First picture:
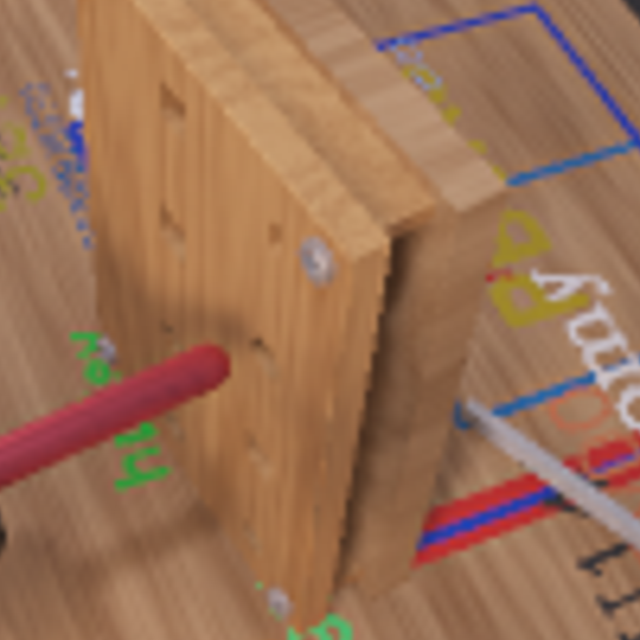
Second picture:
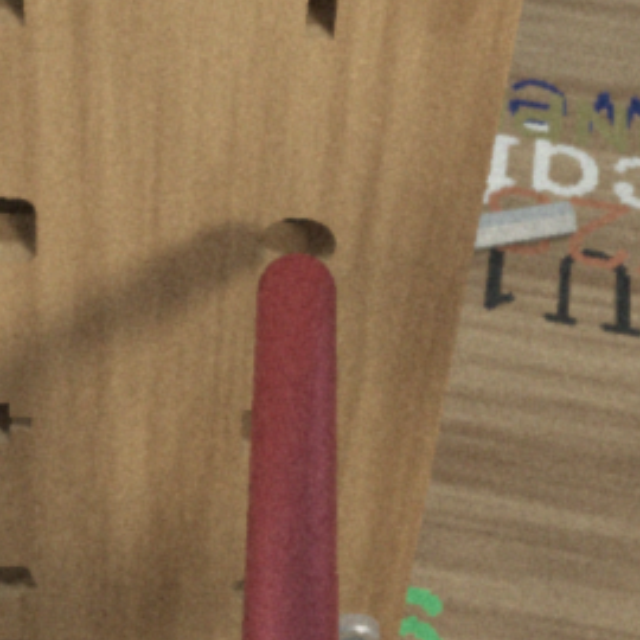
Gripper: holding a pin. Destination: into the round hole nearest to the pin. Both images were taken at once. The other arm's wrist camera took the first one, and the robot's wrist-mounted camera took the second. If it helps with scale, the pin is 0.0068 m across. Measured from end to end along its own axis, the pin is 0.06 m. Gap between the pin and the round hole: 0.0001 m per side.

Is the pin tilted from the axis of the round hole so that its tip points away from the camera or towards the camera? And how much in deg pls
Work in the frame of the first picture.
0°
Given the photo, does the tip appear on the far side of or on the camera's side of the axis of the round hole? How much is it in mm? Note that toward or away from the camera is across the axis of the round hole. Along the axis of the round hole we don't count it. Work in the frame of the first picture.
Camera's side, 3.8 mm
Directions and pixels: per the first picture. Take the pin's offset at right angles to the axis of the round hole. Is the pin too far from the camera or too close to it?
Too close to the camera, by 3.8 mm.
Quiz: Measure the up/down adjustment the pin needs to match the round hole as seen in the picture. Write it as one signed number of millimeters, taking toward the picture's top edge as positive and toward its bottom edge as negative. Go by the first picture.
-2.6 mm
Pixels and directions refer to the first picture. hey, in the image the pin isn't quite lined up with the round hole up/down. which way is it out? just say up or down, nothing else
up
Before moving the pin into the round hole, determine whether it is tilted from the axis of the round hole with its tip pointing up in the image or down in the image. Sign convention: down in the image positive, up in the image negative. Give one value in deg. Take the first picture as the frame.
0
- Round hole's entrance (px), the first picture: [265, 358]
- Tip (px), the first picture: [228, 357]
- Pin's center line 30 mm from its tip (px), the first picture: [41, 443]
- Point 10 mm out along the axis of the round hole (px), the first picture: [207, 386]
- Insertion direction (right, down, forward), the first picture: [0.85, -0.38, 0.37]
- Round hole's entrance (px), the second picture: [297, 244]
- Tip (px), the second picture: [297, 263]
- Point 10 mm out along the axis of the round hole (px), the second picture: [296, 330]
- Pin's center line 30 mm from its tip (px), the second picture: [291, 573]
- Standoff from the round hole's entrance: 6.5 mm
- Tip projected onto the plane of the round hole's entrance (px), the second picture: [297, 209]
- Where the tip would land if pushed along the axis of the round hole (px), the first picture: [266, 338]
